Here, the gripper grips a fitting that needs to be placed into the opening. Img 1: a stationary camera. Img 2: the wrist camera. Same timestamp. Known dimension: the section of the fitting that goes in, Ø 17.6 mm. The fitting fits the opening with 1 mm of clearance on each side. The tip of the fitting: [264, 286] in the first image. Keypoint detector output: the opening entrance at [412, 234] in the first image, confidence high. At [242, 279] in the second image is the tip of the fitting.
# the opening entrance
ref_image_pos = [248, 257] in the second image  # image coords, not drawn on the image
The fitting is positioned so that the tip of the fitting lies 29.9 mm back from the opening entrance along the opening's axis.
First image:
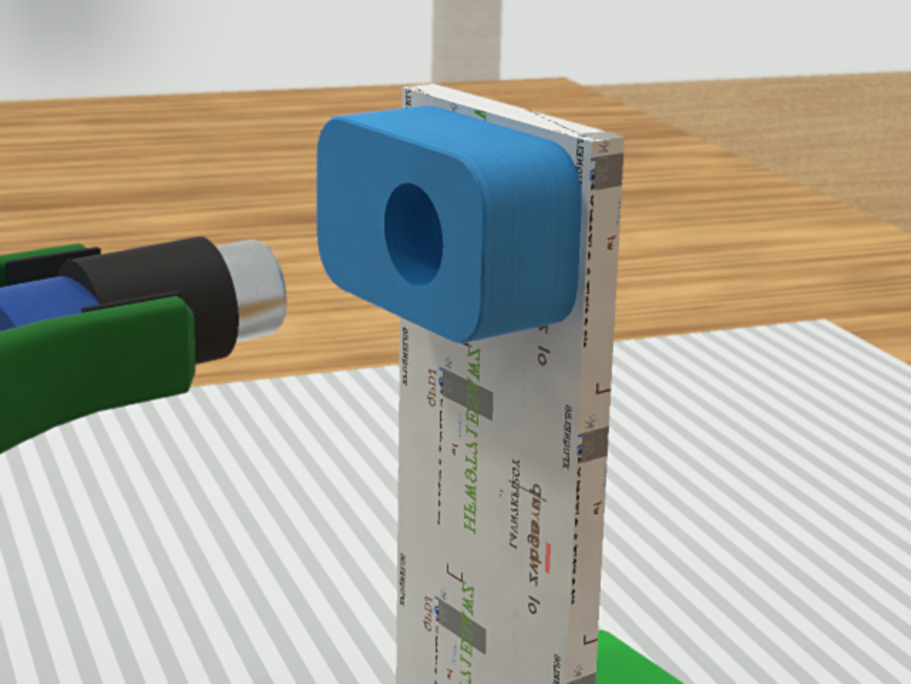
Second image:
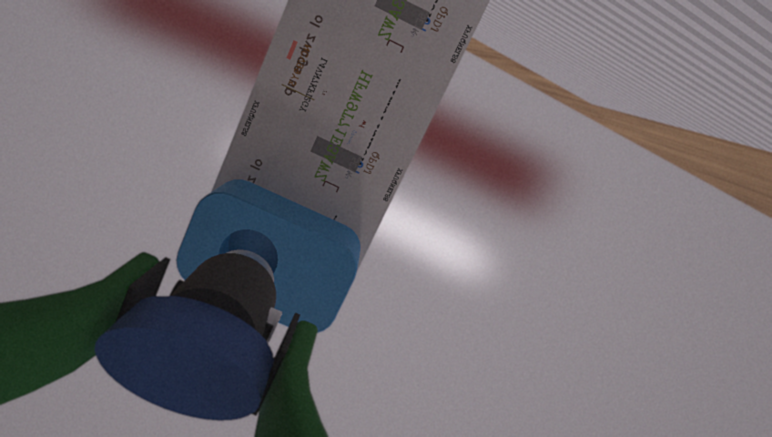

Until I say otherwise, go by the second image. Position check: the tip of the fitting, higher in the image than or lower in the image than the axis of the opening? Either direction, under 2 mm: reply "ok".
higher

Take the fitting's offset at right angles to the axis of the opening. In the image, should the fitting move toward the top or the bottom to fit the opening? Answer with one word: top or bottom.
bottom

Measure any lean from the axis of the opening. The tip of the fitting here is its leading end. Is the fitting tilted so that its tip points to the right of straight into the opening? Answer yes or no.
no

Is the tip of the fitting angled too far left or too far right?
Too far left

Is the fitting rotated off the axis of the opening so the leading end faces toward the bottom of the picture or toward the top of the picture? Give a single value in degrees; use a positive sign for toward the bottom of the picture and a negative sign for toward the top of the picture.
1

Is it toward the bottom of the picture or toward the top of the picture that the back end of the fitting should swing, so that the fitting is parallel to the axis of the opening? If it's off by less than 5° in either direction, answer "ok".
ok

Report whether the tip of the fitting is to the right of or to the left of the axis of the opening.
right

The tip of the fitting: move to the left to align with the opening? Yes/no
yes

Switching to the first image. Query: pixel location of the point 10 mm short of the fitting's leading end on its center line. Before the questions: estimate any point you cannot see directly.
[214, 296]

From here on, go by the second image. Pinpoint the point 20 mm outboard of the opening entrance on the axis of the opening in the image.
[231, 280]

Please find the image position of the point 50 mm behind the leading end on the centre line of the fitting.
[179, 374]

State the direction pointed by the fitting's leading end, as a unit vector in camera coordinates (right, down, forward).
[-0.03, -0.22, 0.97]

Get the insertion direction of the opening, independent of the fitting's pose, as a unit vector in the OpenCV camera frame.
[0.00, -0.24, 0.97]

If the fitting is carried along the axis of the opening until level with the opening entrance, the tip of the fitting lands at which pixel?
[266, 246]

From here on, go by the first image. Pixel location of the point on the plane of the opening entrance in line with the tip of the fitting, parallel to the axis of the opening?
[400, 261]

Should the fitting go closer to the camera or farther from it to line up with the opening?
Closer

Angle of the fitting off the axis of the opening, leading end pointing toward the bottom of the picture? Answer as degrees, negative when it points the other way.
-1

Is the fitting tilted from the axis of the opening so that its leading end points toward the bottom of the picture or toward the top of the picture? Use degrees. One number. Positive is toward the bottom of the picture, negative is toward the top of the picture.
-1
